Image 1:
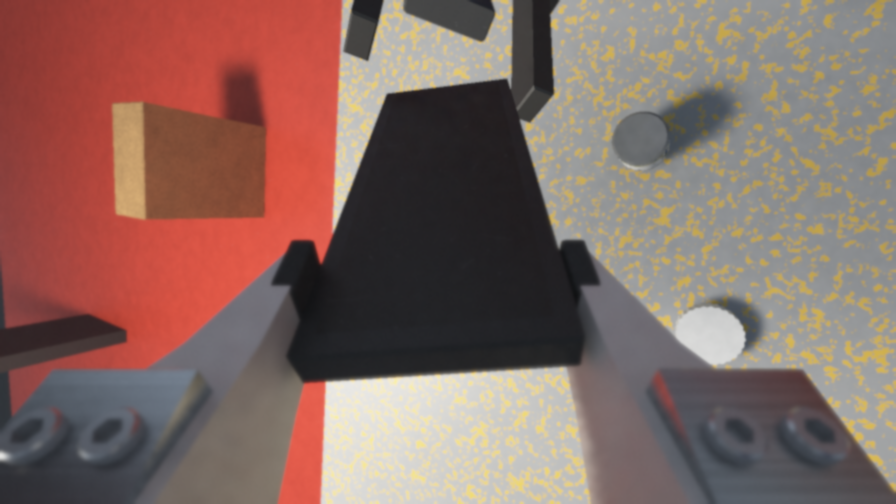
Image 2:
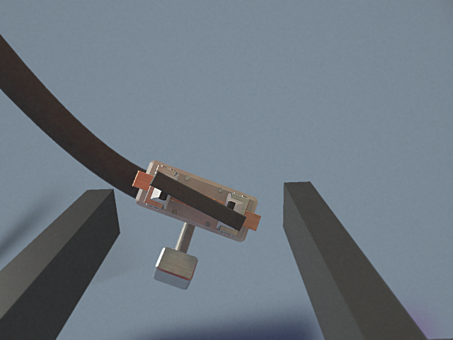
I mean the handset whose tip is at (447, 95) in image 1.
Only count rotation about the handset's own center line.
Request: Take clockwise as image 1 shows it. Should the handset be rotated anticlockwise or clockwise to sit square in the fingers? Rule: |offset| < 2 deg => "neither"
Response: Clockwise

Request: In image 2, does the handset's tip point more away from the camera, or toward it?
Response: Toward

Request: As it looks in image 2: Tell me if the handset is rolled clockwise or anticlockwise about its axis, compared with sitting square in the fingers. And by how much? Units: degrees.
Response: Clockwise, 7.1 deg

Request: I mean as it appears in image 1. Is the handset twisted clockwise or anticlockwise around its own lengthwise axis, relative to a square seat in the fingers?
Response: Anticlockwise

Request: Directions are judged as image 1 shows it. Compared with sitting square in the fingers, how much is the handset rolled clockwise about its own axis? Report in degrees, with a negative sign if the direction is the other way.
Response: -7.1
